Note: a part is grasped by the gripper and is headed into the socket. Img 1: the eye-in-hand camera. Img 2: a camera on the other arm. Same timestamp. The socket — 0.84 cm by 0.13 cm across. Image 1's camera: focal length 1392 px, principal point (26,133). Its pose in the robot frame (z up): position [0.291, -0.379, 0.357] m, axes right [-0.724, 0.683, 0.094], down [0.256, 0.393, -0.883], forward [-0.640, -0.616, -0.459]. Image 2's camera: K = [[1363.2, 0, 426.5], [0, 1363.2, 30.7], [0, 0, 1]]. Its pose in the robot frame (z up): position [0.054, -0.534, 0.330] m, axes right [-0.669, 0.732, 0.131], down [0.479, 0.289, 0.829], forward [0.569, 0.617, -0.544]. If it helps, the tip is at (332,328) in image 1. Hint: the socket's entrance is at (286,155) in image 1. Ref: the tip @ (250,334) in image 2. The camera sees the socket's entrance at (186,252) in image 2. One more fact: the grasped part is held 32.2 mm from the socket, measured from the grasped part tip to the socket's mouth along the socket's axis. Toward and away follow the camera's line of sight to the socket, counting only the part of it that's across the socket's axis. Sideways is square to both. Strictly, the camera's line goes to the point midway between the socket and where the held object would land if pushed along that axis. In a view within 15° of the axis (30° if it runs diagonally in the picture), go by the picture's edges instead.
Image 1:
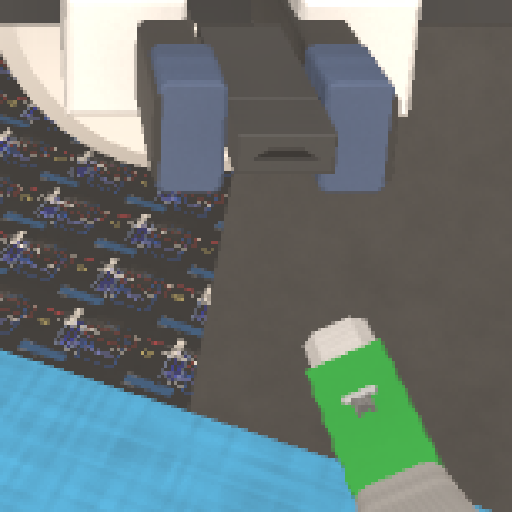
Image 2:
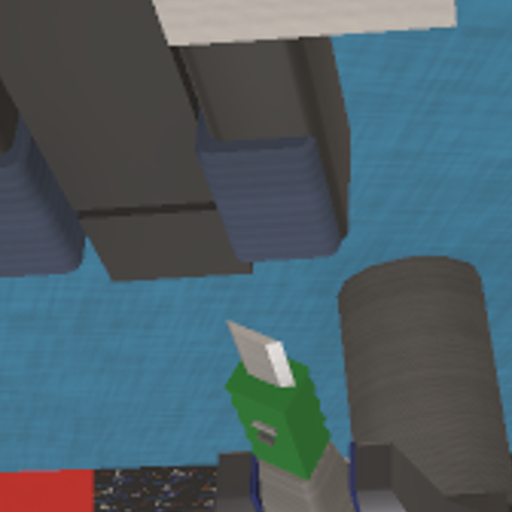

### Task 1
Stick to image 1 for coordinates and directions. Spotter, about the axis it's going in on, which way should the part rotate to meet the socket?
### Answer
Clockwise
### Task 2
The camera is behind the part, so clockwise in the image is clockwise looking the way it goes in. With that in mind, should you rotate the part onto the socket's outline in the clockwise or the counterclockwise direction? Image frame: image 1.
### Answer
Rotate it in the clockwise direction.
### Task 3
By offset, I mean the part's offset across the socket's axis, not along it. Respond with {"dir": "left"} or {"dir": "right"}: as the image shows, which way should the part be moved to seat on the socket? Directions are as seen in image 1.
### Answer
{"dir": "right"}
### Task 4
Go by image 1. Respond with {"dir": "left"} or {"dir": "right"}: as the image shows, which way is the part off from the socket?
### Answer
{"dir": "left"}
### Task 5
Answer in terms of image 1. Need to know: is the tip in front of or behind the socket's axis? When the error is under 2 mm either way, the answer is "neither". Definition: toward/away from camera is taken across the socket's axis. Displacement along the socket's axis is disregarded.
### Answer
behind
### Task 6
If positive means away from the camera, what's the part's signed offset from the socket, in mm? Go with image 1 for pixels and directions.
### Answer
+6.3 mm
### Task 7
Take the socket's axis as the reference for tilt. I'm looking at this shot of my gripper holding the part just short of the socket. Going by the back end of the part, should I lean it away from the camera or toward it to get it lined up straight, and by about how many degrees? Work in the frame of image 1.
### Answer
Away from the camera, 1.9°
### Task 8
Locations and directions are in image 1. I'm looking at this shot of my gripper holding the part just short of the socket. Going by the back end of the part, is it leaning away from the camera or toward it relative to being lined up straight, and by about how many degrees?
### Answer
Toward the camera, 1.9°
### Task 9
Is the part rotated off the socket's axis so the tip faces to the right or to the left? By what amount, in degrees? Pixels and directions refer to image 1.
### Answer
left, 1.1°
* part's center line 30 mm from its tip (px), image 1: (401,487)
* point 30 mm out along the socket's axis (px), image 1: (332,263)
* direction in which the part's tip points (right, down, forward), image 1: [0.00, -0.34, 0.94]
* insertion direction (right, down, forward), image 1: [0.00, -0.38, 0.92]
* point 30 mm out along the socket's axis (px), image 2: (243,382)
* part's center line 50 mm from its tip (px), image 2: (312,498)
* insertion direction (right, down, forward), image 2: [-0.07, -0.61, -0.79]
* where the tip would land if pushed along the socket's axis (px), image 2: (192,189)
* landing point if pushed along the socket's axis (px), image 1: (283,203)
